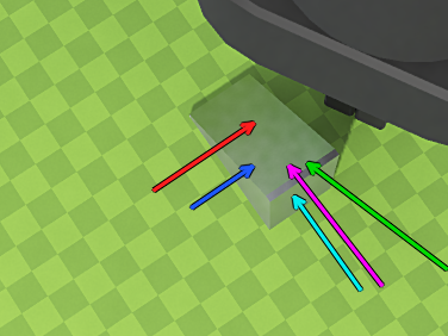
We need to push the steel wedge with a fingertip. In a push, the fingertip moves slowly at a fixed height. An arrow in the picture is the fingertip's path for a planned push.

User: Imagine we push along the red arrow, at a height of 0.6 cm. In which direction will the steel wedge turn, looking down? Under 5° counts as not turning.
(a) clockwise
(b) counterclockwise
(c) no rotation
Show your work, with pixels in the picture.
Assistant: The push goes from [154, 189] to [253, 123].
In the picture, it goes mostly right.
The center of mass is at [271, 157]. Projected to the push's height, it's at [271, 164].
The push's line passes above the center of mass.
Pushing right, above the center of mass, turns it clockwise.
Answer: a
